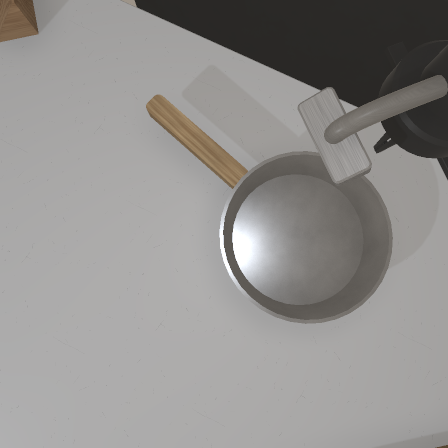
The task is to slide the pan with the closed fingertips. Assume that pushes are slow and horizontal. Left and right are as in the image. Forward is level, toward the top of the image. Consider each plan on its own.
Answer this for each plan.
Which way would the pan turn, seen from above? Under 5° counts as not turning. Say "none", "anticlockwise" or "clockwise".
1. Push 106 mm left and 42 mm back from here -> anticlockwise
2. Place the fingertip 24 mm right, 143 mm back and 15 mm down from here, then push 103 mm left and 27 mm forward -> clockwise
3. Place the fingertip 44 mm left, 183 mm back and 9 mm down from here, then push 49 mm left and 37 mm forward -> clockwise
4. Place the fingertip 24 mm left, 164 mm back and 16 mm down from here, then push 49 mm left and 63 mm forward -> none
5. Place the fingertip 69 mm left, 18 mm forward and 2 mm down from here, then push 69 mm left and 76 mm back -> anticlockwise
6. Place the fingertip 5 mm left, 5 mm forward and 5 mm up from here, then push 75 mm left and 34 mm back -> anticlockwise
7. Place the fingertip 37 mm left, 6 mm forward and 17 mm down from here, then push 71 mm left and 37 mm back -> anticlockwise
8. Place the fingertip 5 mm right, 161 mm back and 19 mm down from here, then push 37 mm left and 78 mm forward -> anticlockwise
